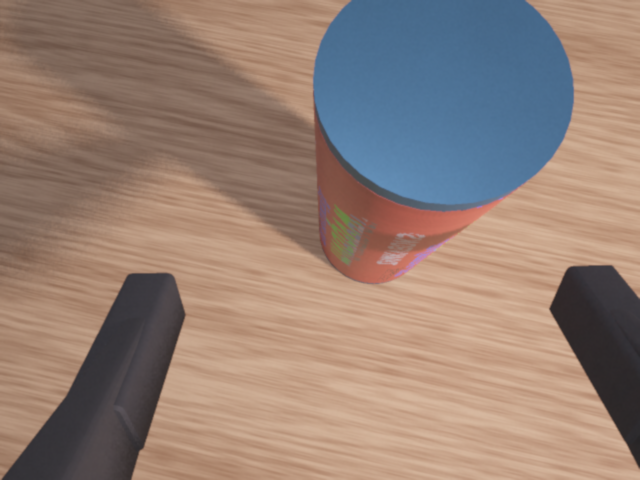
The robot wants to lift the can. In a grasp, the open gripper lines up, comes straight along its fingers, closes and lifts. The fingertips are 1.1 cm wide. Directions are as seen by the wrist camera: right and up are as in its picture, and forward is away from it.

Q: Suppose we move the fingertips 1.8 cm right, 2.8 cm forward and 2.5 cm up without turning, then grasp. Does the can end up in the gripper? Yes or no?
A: Yes

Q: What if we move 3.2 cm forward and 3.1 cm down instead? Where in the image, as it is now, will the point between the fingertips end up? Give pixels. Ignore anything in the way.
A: (356, 384)

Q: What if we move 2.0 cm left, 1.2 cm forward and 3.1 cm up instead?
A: (283, 161)

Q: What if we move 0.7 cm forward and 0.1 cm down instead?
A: (364, 290)

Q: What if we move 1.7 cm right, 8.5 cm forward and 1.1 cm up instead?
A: (385, 241)

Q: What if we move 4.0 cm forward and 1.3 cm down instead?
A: (354, 318)

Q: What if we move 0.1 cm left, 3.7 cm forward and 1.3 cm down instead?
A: (351, 320)

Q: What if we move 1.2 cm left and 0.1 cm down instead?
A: (313, 297)

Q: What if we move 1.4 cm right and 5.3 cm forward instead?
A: (391, 273)
